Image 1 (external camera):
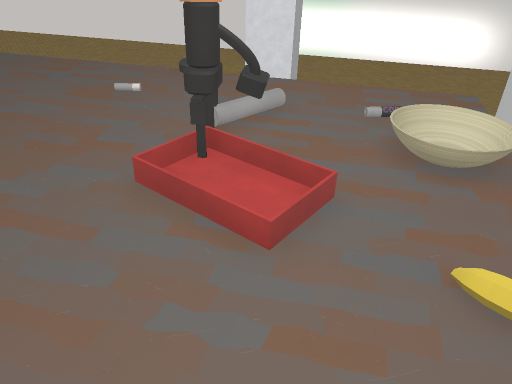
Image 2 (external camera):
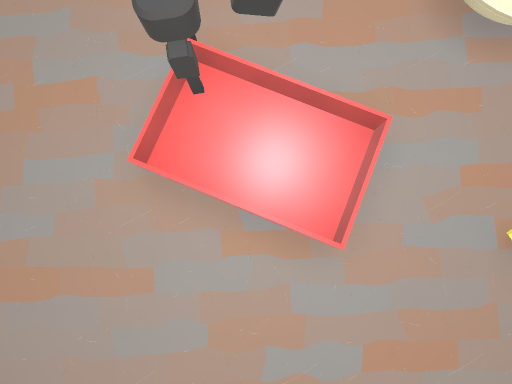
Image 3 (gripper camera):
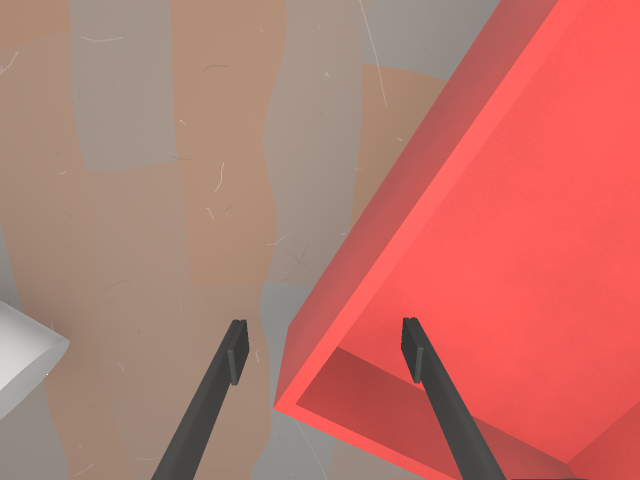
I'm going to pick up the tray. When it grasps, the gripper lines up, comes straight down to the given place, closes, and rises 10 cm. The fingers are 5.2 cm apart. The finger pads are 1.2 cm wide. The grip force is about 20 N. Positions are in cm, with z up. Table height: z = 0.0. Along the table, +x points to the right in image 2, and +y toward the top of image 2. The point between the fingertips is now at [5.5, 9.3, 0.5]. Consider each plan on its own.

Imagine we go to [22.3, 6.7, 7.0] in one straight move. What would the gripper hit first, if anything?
Nothing

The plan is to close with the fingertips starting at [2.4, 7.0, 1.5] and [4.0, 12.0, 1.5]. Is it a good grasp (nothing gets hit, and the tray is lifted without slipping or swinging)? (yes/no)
no

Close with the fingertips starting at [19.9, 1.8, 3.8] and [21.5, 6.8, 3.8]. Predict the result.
The fingers miss it, and close on air.

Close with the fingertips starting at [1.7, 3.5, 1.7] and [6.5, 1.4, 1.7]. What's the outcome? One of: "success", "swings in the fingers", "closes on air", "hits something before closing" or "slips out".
success

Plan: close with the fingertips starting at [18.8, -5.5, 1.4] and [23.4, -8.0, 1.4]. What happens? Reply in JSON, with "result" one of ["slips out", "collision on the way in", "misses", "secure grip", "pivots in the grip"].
{"result": "secure grip"}

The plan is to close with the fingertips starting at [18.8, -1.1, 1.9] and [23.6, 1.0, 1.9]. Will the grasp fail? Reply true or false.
true
